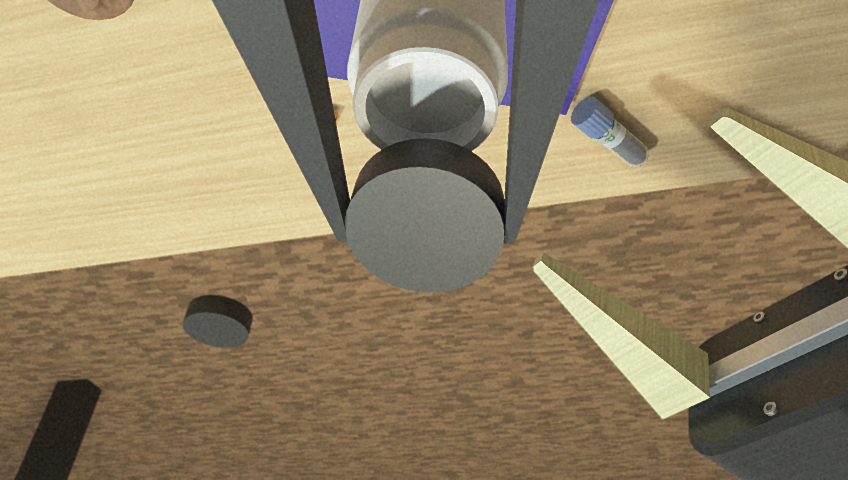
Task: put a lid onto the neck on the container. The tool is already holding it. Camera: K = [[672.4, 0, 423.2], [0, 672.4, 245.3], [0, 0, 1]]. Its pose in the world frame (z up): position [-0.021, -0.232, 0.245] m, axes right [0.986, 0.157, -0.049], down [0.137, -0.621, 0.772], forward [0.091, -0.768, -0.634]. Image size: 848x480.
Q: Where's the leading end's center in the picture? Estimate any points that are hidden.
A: (428, 203)
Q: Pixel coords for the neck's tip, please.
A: (425, 111)
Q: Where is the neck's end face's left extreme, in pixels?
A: (355, 107)
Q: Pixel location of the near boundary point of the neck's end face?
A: (428, 52)
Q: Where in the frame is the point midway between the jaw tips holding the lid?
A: (426, 231)
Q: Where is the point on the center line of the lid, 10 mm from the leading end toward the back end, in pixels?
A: (425, 224)
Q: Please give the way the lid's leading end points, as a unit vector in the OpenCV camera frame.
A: [0.10, -0.64, 0.76]
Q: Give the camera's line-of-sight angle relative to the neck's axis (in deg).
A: 39°
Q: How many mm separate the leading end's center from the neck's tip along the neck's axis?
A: 8 mm
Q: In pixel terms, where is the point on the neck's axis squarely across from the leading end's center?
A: (423, 131)
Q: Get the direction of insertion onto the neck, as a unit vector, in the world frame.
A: [0.00, 0.00, -1.00]
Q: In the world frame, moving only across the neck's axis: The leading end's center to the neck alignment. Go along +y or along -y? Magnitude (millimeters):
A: +y, 26 mm
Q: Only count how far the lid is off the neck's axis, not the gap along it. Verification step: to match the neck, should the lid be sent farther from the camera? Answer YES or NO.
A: NO
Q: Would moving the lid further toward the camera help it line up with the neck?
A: Yes
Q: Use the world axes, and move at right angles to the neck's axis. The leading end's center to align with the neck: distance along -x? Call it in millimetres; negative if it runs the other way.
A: +6
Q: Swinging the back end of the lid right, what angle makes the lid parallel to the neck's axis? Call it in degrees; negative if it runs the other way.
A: +3
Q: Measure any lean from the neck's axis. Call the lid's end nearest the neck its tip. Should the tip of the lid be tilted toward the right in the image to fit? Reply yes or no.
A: no
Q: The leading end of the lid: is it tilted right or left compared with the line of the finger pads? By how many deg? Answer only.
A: Right, 2°
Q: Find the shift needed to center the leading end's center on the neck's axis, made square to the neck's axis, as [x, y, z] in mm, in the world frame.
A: [-5.6, 26.0, 0.0]
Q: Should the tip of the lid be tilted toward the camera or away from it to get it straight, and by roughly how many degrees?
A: Toward the camera, 10°
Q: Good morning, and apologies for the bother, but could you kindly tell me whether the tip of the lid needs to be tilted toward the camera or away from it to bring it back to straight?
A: Toward
